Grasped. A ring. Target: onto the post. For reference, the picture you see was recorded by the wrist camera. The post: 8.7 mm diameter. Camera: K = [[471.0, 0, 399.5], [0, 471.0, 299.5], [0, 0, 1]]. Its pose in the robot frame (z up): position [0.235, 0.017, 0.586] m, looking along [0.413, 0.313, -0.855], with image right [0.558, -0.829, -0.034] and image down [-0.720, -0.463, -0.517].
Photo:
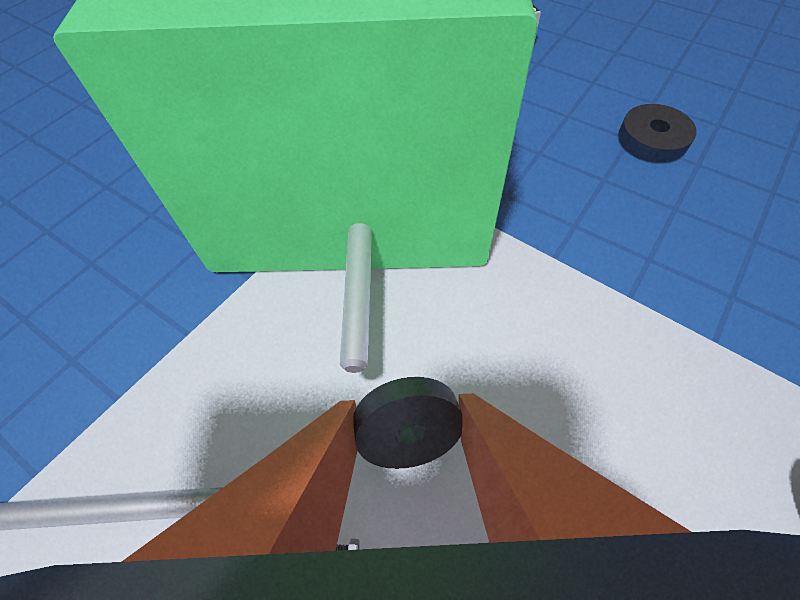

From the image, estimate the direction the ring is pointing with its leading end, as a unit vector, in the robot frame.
[0.64, 0.67, -0.38]

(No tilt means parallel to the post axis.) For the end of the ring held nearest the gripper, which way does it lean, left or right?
right

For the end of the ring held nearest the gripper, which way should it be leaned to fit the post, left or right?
left

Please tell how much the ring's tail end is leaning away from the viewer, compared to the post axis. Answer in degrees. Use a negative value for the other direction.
-23

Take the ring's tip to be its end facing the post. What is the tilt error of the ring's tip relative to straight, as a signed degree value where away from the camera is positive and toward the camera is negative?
+23°

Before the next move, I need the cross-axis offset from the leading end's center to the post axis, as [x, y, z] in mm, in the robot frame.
[-8.8, 13.0, 9.8]

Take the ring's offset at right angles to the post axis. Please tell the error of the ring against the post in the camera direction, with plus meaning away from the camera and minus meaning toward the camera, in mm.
+9 mm

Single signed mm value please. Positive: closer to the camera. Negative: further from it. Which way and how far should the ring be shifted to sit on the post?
9

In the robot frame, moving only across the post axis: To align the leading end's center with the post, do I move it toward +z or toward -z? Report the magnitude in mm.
+z, 10 mm

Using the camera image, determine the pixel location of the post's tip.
(353, 369)

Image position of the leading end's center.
(405, 414)

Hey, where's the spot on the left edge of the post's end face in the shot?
(344, 369)

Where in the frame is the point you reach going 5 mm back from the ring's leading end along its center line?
(408, 427)

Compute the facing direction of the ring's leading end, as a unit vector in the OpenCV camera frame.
[-0.18, -0.58, 0.80]

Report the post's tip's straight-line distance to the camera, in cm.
14.7 cm

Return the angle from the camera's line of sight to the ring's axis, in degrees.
51 degrees

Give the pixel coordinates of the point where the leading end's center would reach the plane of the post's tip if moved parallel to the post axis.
(405, 380)

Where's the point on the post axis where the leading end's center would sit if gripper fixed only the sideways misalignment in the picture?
(351, 404)
